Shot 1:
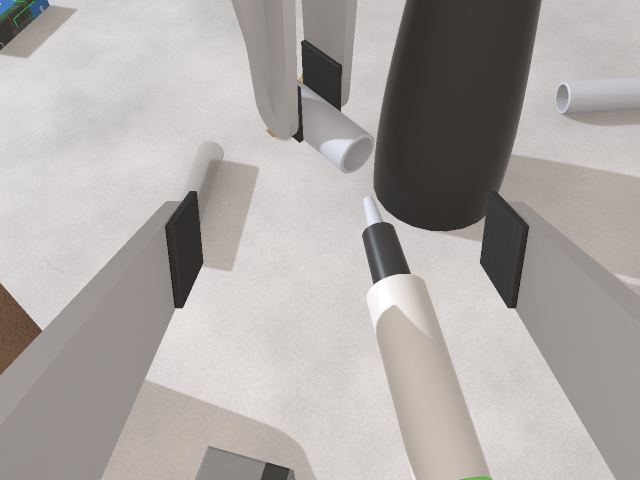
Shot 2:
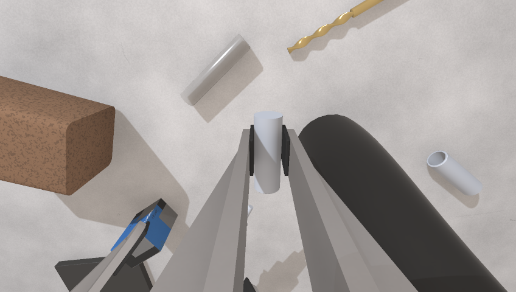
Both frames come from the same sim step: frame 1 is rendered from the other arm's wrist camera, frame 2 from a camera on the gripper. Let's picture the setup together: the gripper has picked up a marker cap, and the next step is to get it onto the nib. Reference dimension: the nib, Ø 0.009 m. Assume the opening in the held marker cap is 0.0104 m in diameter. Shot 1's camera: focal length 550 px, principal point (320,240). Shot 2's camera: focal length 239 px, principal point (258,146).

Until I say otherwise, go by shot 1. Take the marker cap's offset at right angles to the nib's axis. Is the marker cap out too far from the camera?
No

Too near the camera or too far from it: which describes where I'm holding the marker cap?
Too near the camera.

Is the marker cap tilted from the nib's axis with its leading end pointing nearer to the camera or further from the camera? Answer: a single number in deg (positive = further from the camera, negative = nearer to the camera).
9

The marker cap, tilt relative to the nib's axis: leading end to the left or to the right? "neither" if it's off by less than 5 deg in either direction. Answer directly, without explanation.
Right

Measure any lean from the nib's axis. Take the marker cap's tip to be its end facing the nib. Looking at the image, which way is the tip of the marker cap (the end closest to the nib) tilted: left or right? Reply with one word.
right

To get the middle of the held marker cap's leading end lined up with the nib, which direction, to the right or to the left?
Left
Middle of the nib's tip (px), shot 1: (368,199)
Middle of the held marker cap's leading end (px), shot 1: (358,154)
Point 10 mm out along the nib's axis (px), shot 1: (360,171)
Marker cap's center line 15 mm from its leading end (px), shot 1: (322,126)
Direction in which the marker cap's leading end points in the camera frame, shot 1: [0.65, 0.61, -0.46]
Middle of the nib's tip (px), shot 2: (251,206)
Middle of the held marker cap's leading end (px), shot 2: (267,187)
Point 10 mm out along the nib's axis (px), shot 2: (261,192)
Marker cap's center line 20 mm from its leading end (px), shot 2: (267,149)
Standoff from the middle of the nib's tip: 14.9 mm
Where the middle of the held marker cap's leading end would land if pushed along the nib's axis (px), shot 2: (251,208)
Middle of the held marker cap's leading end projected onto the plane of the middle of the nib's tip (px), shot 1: (370,195)

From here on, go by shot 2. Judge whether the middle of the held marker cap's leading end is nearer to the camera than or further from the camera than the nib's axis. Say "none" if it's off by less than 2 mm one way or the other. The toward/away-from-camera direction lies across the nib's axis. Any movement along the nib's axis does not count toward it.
none

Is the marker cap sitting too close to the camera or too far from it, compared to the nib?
Too close

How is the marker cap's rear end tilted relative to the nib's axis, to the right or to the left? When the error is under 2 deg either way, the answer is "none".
Left

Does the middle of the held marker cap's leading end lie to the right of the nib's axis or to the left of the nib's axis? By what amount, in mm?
0.9 mm right

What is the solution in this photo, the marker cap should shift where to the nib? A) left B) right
A
